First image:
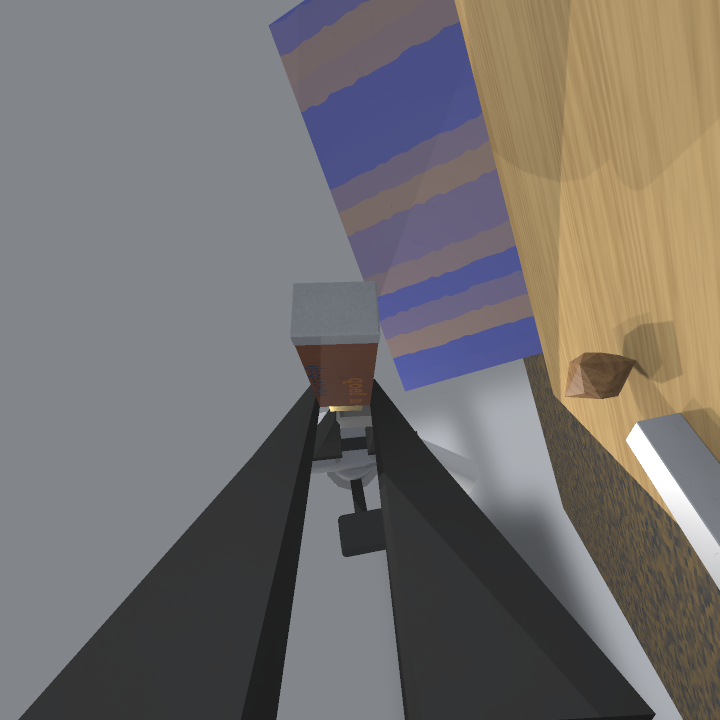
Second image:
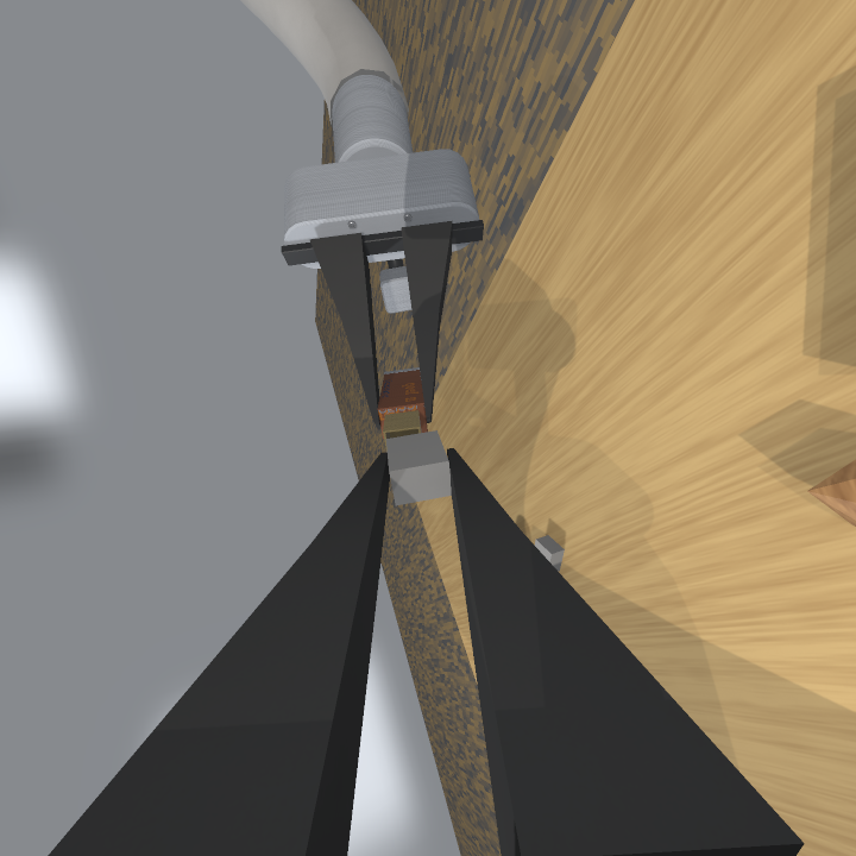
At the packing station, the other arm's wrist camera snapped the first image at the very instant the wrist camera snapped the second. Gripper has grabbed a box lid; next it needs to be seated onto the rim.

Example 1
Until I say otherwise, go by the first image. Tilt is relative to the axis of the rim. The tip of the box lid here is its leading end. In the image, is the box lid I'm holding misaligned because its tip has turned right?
No
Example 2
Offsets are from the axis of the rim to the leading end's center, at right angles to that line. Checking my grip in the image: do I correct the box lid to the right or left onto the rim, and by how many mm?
Left, 4.9 mm
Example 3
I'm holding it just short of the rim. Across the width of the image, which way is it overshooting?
To the right.
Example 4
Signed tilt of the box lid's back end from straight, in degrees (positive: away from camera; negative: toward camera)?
+2°
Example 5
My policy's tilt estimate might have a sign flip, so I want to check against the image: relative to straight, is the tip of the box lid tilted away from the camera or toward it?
The tip is tilted toward the camera.
